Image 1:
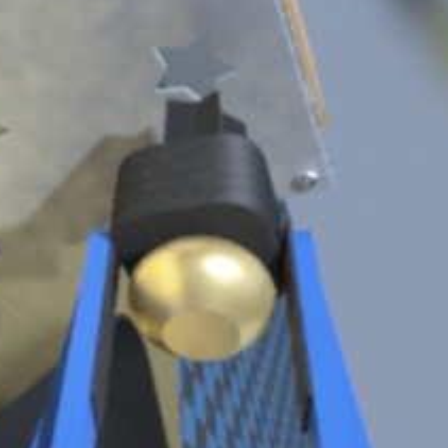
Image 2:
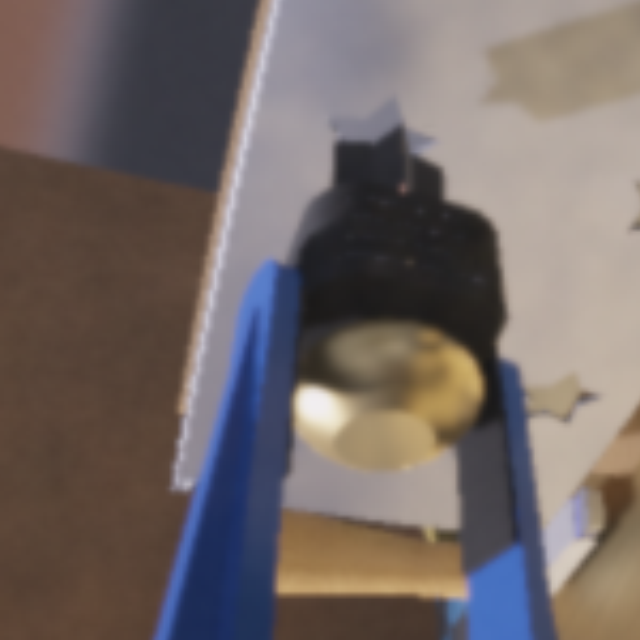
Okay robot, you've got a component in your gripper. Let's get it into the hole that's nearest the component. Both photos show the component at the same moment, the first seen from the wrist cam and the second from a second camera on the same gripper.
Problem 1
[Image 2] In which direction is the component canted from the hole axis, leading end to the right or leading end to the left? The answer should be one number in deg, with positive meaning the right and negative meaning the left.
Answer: 0.0
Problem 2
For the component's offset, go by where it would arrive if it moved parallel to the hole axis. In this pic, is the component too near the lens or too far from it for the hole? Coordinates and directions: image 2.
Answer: Too near
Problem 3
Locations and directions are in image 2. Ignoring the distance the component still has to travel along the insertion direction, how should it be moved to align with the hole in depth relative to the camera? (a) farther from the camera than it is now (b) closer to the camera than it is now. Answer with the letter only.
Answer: a
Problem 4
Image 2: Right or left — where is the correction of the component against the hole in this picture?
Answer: Left
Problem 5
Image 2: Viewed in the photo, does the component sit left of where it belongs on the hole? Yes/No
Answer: No
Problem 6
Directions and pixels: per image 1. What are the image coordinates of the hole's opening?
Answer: [192, 70]
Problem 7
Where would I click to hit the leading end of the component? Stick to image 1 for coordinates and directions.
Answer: [201, 120]
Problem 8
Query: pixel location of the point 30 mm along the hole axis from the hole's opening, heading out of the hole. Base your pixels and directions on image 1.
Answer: [191, 162]
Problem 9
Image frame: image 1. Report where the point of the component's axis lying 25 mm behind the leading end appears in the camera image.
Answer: [201, 206]
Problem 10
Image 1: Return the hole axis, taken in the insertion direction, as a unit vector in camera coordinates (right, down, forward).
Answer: [0.00, -0.57, 0.82]
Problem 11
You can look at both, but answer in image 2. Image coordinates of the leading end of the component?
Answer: [383, 165]
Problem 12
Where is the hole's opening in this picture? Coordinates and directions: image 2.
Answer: [378, 144]
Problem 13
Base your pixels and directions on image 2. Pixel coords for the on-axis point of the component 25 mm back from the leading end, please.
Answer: [383, 280]
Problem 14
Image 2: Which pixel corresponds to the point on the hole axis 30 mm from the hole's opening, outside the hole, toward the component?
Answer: [377, 271]
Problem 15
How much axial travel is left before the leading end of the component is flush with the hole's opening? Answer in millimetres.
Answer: 11.7 mm
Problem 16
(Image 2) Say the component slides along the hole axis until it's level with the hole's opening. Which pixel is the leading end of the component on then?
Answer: [383, 121]
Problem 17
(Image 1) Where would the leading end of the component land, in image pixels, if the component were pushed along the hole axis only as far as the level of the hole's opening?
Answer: [201, 87]
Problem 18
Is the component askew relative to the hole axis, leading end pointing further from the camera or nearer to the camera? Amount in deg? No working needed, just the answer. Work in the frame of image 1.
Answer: 0.0 degrees
